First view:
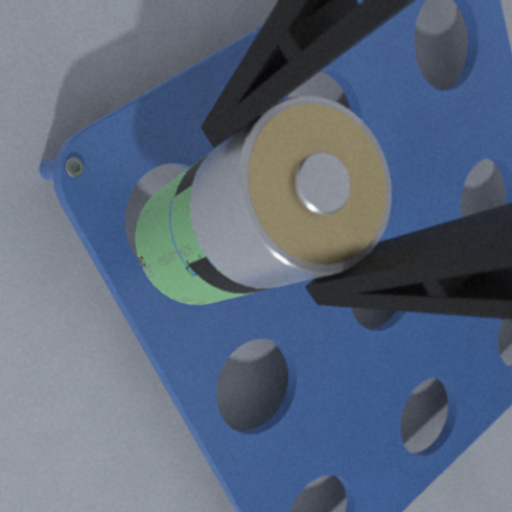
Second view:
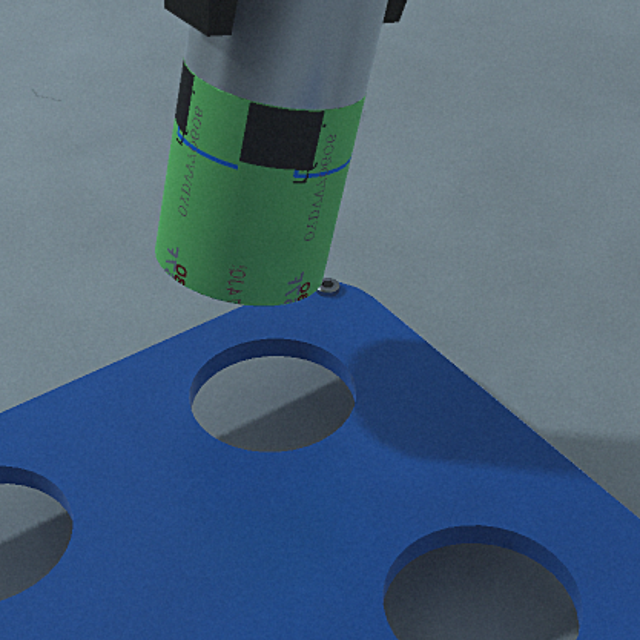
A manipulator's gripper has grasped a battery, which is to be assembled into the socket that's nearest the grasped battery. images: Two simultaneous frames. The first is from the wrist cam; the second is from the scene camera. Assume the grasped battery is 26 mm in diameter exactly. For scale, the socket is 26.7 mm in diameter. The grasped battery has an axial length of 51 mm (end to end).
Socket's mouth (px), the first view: (176, 221)
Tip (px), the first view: (194, 243)
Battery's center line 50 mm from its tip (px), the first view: (320, 184)
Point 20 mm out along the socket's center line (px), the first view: (220, 224)
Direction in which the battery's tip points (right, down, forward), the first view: [-0.40, 0.00, 0.92]
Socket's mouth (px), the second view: (272, 392)
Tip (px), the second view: (239, 262)
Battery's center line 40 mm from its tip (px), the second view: (288, 7)
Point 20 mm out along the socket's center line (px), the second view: (268, 294)
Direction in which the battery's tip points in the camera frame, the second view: [-0.18, 0.82, 0.54]
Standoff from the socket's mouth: 21 mm
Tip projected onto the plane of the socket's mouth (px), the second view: (245, 365)
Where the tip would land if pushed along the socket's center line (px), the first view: (149, 238)
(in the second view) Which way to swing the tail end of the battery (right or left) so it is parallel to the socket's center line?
Left
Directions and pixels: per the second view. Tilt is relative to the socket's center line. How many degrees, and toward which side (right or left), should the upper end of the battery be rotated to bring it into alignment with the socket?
13° to the left
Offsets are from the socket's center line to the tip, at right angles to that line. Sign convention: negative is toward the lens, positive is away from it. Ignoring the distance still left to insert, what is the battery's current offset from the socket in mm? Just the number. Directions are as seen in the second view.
7
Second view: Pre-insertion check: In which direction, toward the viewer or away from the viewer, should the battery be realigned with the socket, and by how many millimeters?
Toward the viewer, 7 mm
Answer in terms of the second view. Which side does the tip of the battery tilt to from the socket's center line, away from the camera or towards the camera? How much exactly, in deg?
Towards, 8 deg
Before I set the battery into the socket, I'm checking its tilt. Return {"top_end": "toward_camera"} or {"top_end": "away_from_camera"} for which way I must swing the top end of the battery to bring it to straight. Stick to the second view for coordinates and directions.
{"top_end": "toward_camera"}
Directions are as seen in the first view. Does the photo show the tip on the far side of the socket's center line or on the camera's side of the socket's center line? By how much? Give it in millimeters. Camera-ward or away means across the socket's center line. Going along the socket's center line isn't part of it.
Camera's side, 7 mm
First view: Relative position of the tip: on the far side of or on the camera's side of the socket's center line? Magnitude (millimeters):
Camera's side, 7 mm
